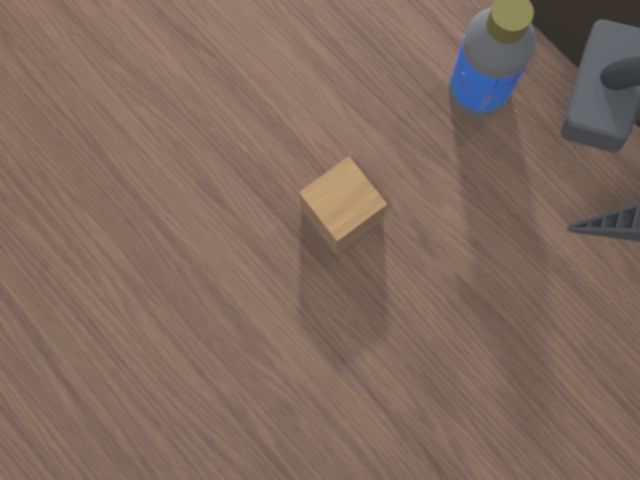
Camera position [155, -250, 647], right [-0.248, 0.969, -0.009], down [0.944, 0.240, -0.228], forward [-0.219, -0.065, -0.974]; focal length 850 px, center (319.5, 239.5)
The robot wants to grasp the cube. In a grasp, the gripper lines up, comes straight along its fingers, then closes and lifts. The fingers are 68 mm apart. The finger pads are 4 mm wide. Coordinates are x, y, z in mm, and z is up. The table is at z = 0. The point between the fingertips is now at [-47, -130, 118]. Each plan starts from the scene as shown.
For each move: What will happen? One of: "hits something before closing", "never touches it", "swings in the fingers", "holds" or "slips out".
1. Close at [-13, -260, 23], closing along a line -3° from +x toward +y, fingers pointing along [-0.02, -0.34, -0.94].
slips out
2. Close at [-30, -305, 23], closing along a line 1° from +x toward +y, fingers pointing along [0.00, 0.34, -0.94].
slips out
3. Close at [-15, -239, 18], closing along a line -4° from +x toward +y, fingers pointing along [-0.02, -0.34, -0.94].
never touches it
